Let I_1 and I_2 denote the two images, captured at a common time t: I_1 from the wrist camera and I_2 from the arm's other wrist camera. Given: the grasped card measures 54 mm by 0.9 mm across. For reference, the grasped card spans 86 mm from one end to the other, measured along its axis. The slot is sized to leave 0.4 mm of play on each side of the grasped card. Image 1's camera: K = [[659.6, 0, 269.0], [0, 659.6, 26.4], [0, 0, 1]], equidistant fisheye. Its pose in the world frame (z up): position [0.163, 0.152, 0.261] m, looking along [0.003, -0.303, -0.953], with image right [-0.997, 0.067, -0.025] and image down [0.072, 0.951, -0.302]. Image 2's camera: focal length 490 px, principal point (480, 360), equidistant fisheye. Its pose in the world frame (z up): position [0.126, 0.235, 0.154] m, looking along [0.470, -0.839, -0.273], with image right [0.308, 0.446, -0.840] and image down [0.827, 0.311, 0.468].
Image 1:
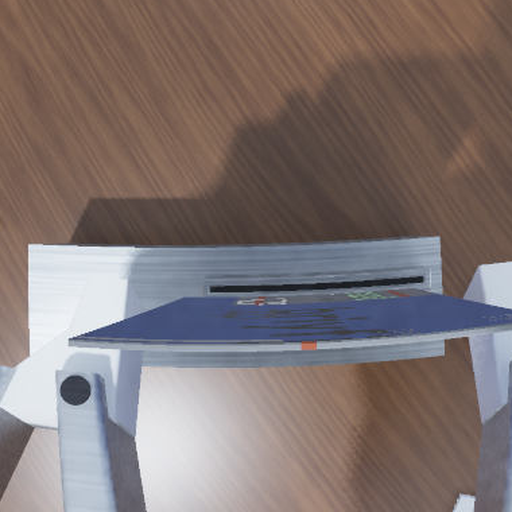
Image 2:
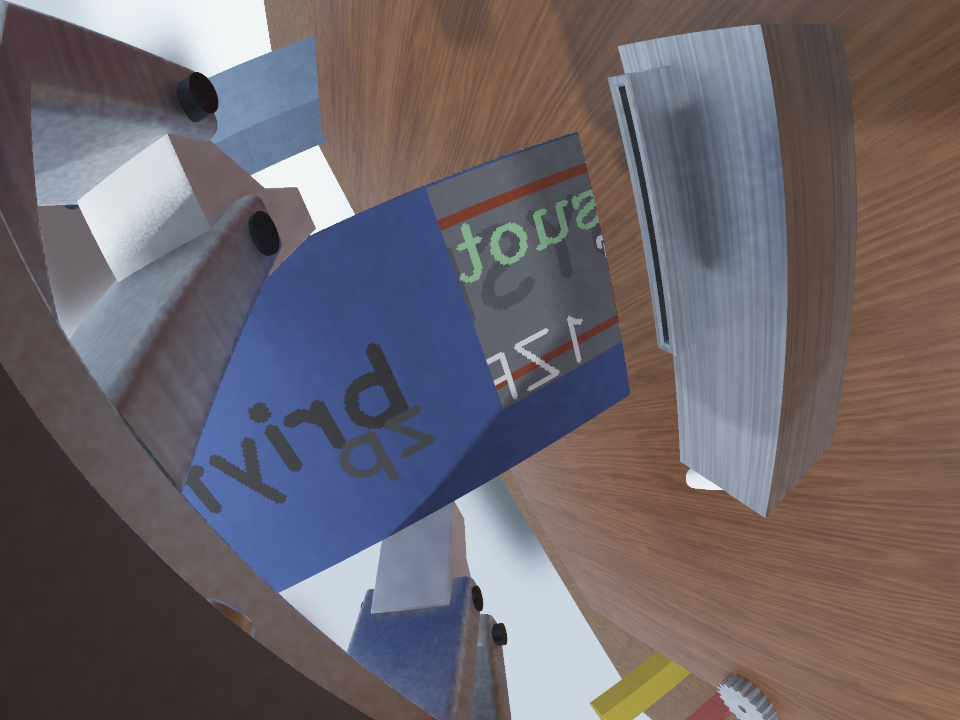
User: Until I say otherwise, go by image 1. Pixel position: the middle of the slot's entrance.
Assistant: (317, 286)
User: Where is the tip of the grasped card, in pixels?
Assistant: (298, 297)
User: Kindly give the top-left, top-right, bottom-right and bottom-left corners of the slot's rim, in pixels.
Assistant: (211, 286), (421, 276), (421, 282), (212, 292)
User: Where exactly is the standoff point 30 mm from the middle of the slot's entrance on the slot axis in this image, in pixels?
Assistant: (324, 298)
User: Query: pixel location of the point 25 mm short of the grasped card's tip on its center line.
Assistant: (301, 304)
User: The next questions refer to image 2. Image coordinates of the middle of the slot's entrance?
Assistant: (648, 227)
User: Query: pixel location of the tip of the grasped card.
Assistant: (609, 277)
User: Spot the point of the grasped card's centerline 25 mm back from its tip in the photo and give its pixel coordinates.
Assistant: (493, 337)
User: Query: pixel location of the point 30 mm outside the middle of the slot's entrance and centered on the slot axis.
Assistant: (523, 290)
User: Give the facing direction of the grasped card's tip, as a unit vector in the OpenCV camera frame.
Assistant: [0.86, -0.45, 0.24]
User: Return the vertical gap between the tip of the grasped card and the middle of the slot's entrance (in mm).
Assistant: 13
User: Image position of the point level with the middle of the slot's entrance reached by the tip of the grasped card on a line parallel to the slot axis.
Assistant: (656, 251)
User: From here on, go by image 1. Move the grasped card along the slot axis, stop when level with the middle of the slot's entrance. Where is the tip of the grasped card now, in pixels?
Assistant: (298, 292)
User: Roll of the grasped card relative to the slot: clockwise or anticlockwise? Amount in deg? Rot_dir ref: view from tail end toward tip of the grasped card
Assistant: 0°
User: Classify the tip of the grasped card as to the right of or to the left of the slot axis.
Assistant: Left
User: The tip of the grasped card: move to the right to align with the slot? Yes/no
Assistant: Yes
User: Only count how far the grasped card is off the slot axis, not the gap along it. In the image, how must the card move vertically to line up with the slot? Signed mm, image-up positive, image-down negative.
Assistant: +1 mm
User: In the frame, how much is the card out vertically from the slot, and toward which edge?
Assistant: 1 mm, toward the bottom edge
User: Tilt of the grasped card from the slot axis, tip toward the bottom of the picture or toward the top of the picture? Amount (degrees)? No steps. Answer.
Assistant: 2° down
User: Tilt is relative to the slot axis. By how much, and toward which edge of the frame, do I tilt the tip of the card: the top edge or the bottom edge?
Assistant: 2° toward the top edge
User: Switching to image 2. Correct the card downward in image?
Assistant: No
